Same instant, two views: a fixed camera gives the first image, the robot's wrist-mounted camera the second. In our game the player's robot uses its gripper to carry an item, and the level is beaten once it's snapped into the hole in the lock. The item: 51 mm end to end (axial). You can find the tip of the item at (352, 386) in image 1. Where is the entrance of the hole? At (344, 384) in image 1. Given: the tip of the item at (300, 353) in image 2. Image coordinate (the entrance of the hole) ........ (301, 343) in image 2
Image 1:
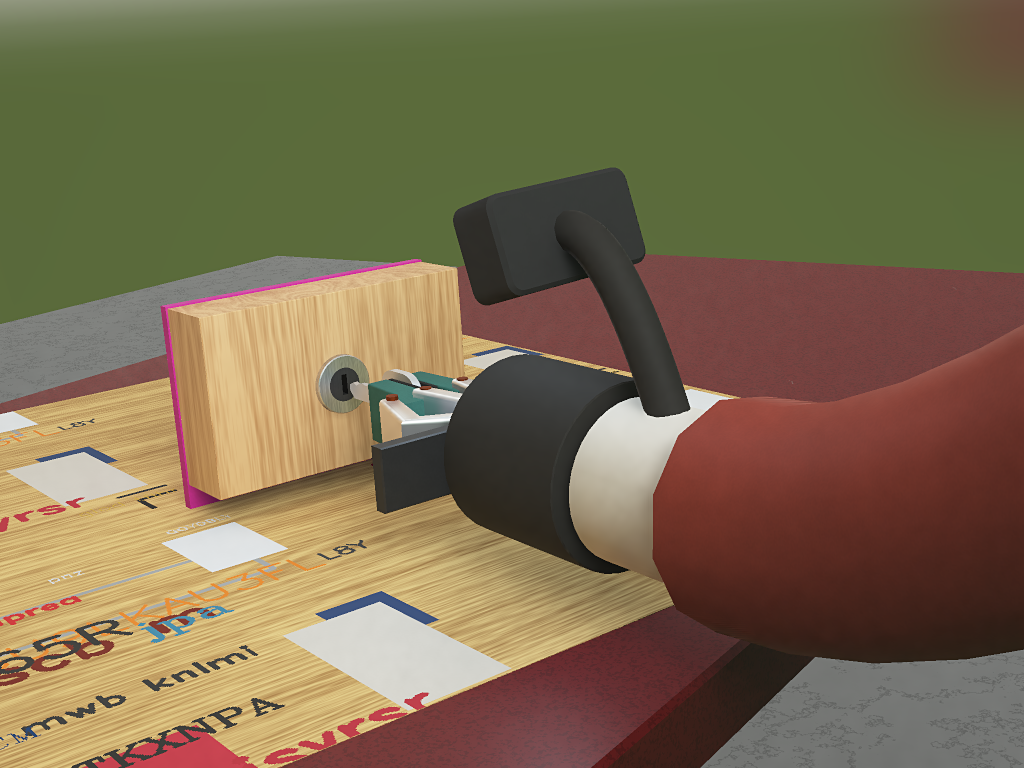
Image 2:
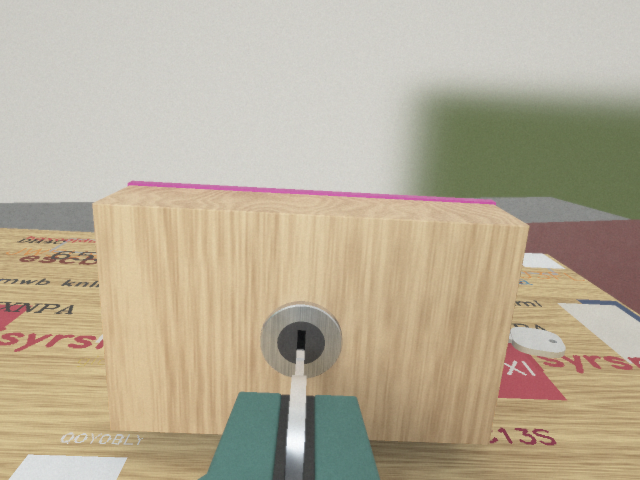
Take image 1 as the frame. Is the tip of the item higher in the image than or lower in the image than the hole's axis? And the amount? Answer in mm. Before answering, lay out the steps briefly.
Tip at (352, 386), hole at (344, 384)
Gap along the axis ≈ 6.1 mm
Pushed straight in, it lands at (344, 384)
Its miss has a component of 0.0 px down in the image
Scale that way ≈ 2.38 px/mm
Offset = 0.0 / 2.38 = 0.0 mm
Final answer: 0.0 mm
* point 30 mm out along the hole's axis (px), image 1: (383, 396)
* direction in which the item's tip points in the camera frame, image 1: [-0.61, -0.16, 0.77]
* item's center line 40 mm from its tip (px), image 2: (295, 451)
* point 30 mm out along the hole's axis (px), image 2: (298, 404)
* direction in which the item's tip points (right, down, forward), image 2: [-0.01, -0.28, 0.96]
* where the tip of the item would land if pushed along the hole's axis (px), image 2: (301, 343)
